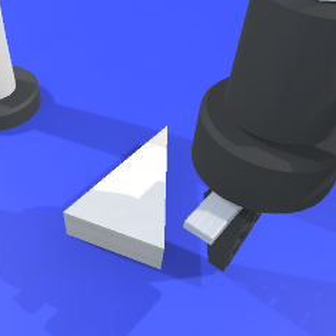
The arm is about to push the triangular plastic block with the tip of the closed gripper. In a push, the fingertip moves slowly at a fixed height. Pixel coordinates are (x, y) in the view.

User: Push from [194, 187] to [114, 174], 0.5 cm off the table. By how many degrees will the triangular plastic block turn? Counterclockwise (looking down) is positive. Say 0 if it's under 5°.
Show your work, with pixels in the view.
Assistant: In the view, it goes mostly left.
The center of mass is at [132, 201]. Projected to the push's height, it's at [132, 208].
The push's line passes above the center of mass.
Pushing left, above the center of mass, turns it counterclockwise.
Answer: 48
